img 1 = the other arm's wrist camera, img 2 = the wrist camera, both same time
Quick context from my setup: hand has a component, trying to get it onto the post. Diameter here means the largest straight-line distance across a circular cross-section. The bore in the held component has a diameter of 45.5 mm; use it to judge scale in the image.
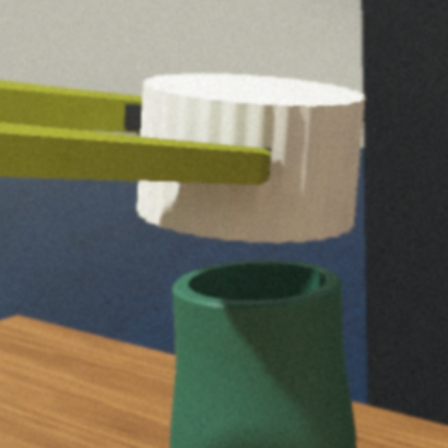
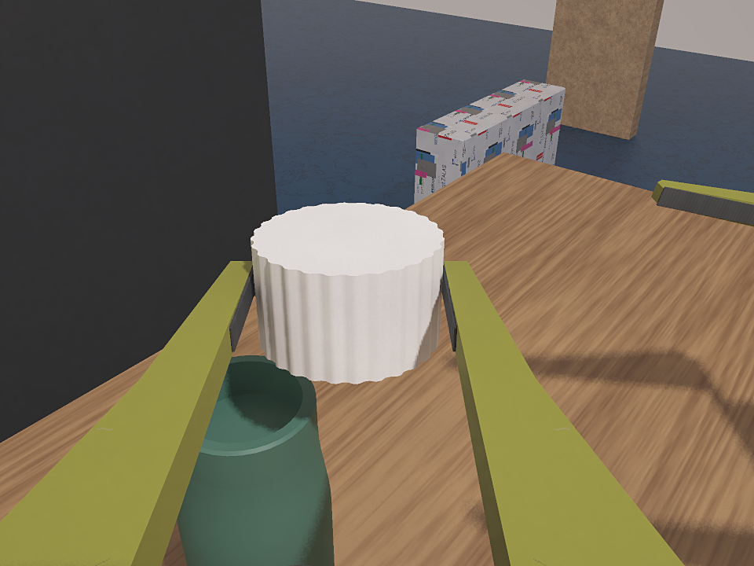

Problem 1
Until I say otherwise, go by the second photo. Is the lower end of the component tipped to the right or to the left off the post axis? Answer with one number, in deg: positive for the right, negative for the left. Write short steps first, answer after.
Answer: Lower end at [349, 333]
30 mm back along its center line: [347, 234]
If it were straight, that would be at [347, 239]
The difference has a component of 1.3 px to the right
At about 3.79 px/mm, that's 1.3 / 3.79 = 0.3 mm
Its top leans asin(0.3 / 30) = 1° that way, so its lower end points to the left
=> -1

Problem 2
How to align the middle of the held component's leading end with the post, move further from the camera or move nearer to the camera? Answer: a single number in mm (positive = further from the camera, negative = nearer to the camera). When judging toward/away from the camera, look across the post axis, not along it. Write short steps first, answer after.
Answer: The second photo: lower end at [349, 333], post at [241, 399]
The first photo: lower end at [246, 215], post at [257, 280]
Let g be the gap along the axis, d the offset away from the second photo's camera, and s the offset to the right in the second photo
s ≈ 32.8 mm
In the second photo it looks 13.6 mm out along the axis: 0.76 g + 0.65 d - 0.06 s = 13.6
In the first photo it looks -2.1 mm across the axis (right is positive): 0.99 d + 0.1 s = -2.1
Solving: g = 25.1 mm, d = -5.4 mm
=> +5.4

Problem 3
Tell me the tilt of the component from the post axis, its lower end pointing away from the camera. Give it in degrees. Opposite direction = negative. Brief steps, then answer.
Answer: If it were straight, the component would be seen about 54° from end-on
It's seen about 60° from end-on
Its top leans 60 - 54 = 6° further from the camera, so its lower end points nearer to the camera
=> -6
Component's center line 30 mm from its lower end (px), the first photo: [254, 88]
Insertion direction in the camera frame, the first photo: [0.03, 0.97, 0.24]
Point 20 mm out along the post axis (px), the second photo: [234, 346]
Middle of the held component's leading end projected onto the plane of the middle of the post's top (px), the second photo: [351, 400]
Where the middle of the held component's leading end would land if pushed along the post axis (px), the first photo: [249, 318]

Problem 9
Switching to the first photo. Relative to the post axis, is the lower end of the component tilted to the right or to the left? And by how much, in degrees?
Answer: Left, 6°

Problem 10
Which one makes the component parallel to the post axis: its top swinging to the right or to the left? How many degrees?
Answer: Left, 6°

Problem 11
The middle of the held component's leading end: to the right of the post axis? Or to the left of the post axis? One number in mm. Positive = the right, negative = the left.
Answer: -2.2
